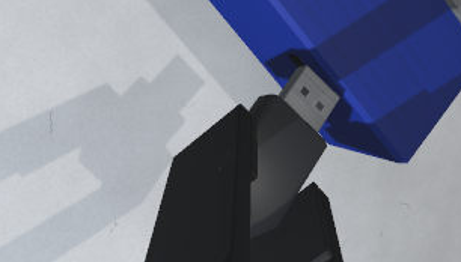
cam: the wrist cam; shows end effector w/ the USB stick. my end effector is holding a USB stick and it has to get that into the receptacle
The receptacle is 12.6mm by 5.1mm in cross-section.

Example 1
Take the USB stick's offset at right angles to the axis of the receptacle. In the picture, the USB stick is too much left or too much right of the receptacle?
Too much right
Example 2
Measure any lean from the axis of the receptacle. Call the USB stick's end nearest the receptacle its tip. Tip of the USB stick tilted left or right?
Left
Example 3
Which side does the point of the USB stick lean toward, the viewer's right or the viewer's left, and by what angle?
The viewer's left, 6°
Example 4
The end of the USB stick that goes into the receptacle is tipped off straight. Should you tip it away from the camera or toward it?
toward
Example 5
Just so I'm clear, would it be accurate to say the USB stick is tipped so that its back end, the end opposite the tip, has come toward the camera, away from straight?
Yes
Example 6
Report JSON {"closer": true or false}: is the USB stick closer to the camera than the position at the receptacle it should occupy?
{"closer": true}
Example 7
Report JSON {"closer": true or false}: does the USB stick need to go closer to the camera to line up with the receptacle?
{"closer": false}
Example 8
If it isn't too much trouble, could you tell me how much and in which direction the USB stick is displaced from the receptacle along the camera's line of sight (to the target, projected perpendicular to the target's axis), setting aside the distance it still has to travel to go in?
8.6 mm toward the camera
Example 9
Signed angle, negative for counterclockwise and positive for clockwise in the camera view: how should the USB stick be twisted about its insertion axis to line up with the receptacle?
7°
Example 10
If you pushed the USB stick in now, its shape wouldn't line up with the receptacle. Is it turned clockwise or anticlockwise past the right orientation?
It's turned anticlockwise past it.
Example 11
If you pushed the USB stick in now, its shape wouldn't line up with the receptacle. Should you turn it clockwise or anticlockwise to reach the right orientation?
Turn it clockwise.
